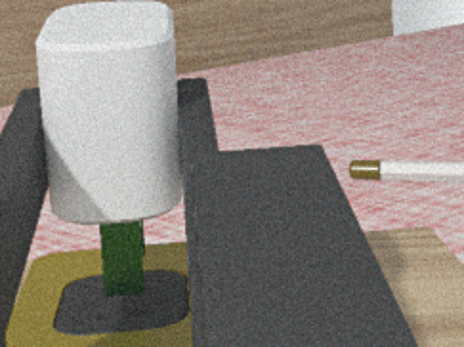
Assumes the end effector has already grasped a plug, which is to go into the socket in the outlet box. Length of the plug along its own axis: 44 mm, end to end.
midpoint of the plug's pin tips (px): (126, 274)
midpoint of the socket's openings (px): (123, 299)
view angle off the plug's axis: 62°
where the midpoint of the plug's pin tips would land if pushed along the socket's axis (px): (127, 294)
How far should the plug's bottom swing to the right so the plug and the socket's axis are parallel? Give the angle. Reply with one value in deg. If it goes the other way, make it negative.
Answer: -1
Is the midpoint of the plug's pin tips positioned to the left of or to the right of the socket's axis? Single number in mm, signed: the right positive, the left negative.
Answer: 1
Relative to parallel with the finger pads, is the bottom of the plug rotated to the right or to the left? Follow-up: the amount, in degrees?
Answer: 0°
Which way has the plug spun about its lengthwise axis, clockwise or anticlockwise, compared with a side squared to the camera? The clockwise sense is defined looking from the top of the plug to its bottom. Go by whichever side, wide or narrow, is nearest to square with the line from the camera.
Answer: clockwise
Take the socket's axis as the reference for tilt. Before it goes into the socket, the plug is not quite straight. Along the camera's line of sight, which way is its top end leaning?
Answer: Toward the camera
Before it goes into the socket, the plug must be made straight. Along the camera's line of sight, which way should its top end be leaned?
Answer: Away from the camera
